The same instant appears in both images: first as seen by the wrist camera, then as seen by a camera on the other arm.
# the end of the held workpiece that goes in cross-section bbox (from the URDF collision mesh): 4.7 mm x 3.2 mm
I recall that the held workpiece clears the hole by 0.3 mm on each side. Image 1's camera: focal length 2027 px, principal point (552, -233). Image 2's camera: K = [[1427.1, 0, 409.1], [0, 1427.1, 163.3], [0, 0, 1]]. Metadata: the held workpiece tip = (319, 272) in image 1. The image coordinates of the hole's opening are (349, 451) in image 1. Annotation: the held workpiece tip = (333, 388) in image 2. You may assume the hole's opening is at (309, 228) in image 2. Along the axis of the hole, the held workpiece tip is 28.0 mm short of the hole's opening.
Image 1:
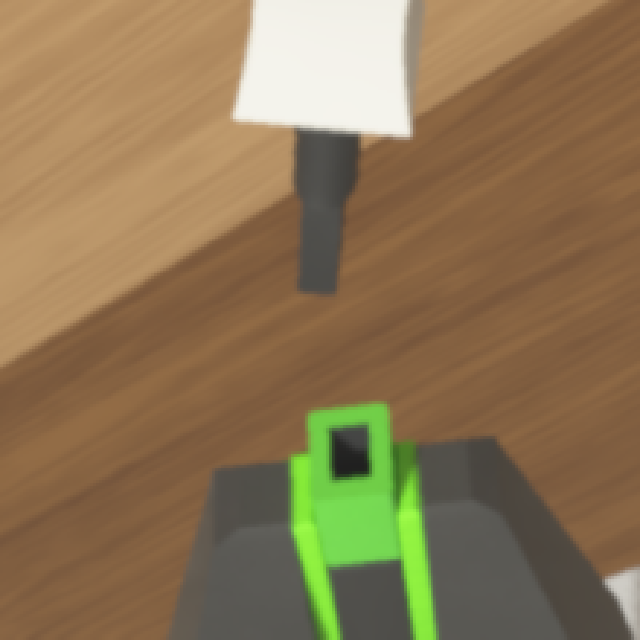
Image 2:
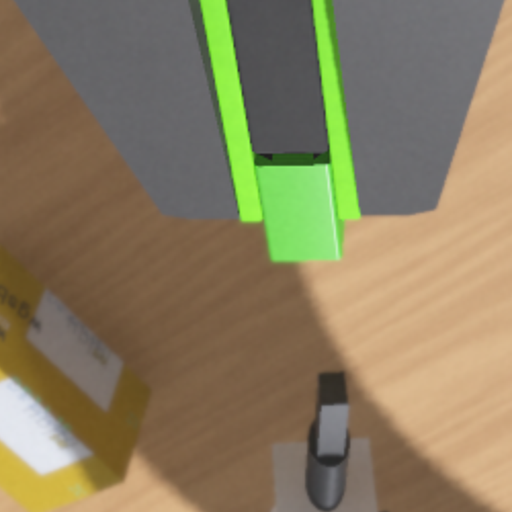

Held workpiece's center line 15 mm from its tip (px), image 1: (327, 147)
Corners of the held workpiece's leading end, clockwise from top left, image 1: (303, 248), (342, 251), (335, 297), (296, 293)
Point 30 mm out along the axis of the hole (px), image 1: (317, 272)
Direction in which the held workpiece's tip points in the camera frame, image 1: [-0.11, 0.79, 0.60]
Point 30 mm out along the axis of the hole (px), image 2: (334, 407)
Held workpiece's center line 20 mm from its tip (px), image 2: (326, 470)
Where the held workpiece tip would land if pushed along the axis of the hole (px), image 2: (309, 219)
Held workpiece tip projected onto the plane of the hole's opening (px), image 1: (349, 438)
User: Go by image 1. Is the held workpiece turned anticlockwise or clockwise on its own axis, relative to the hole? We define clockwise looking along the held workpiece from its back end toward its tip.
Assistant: Clockwise
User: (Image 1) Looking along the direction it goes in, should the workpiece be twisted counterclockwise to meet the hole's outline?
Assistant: Yes.
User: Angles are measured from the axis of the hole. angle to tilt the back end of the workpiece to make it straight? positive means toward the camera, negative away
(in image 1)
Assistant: +5°
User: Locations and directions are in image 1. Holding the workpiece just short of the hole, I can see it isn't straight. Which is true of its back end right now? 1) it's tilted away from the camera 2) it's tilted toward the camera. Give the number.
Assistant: 1
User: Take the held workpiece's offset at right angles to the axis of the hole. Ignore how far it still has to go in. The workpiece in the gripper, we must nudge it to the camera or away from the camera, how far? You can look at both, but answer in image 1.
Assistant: To the camera, 1.3 mm.
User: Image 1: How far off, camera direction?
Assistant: 1.3 mm too far from the camera.
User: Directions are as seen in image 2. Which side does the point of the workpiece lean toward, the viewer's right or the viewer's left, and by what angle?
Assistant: The viewer's right, 7°
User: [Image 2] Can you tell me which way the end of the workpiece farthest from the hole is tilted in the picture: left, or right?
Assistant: Left
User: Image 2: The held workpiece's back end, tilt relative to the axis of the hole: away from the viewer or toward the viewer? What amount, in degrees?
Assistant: Away, 8°
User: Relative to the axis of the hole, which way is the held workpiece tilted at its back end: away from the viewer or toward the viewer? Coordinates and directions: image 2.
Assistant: Away
